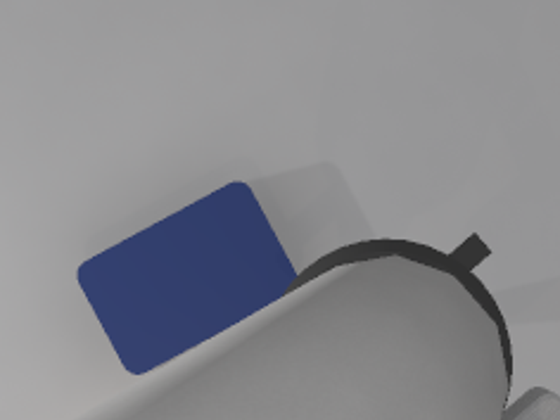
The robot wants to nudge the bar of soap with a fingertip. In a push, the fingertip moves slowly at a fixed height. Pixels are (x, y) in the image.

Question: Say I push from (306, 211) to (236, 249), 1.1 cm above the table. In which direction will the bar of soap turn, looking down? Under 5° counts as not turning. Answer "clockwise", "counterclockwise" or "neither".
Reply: neither
